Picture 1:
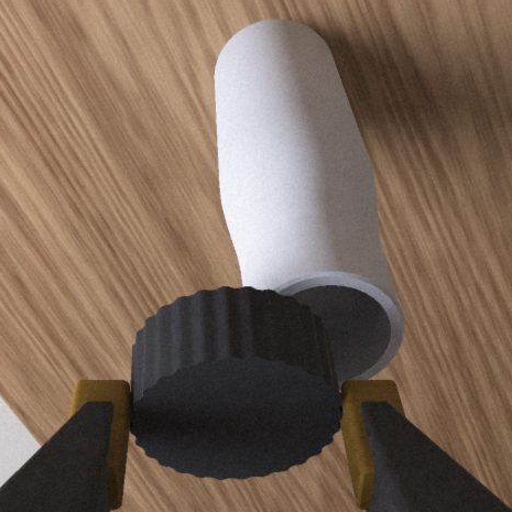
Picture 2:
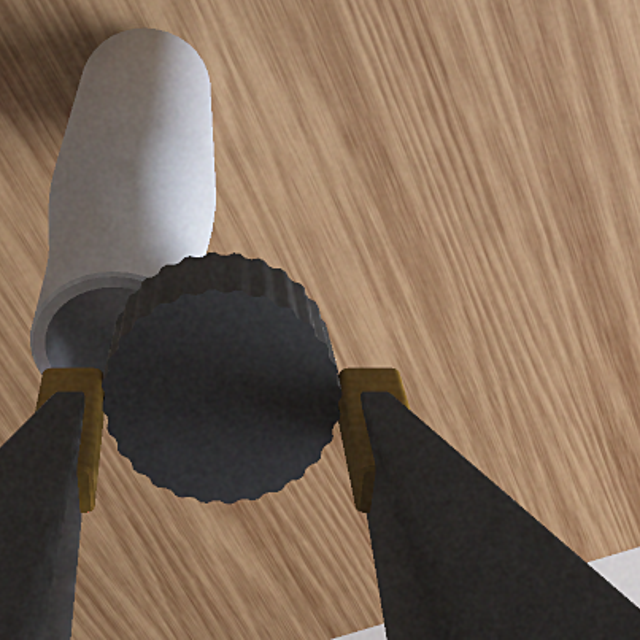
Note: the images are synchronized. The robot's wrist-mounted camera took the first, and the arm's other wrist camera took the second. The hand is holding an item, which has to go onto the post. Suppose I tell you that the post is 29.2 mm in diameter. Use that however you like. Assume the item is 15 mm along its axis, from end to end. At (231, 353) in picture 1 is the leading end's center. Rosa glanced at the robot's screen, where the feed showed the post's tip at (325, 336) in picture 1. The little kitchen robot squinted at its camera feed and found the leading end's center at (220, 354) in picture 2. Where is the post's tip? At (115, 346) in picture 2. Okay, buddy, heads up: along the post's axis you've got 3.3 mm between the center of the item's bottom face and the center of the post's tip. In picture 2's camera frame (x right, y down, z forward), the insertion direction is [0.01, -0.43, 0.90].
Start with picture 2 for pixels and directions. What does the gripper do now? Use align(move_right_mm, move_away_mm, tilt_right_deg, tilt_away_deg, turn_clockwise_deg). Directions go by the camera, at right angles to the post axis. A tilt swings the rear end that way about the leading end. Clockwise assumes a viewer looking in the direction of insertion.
align(-17.5, 1.7, 2, 10, 0)

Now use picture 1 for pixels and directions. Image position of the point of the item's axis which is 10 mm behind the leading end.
(234, 399)

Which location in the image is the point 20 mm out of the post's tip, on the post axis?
(341, 417)

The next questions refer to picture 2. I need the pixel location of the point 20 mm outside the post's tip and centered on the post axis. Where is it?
(106, 428)

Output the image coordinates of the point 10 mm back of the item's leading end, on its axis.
(220, 384)

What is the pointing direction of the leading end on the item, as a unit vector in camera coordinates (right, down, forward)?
[0.03, -0.28, 0.96]

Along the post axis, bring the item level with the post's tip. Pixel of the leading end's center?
(219, 342)

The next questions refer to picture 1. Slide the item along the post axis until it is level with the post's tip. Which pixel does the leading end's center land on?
(230, 341)

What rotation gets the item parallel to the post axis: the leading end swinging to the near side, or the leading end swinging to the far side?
far side

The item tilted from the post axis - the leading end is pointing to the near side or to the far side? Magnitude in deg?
10° to the near side

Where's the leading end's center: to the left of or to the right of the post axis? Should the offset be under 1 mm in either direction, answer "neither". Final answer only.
left
